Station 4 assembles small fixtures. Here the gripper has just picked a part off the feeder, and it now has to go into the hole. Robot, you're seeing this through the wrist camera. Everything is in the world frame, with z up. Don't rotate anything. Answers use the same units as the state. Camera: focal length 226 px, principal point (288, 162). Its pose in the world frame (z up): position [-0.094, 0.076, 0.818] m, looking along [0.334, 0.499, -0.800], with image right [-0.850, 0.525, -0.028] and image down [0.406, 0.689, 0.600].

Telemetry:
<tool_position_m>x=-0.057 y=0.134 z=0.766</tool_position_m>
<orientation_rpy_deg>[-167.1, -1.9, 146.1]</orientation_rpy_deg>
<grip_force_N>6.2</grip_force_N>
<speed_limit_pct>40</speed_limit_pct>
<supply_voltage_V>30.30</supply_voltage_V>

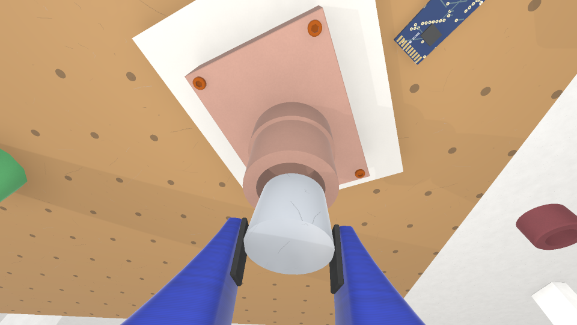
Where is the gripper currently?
x=-0.057 y=0.134 z=0.766
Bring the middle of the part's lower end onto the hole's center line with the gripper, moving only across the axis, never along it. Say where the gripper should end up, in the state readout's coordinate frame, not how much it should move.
x=-0.057 y=0.132 z=0.766
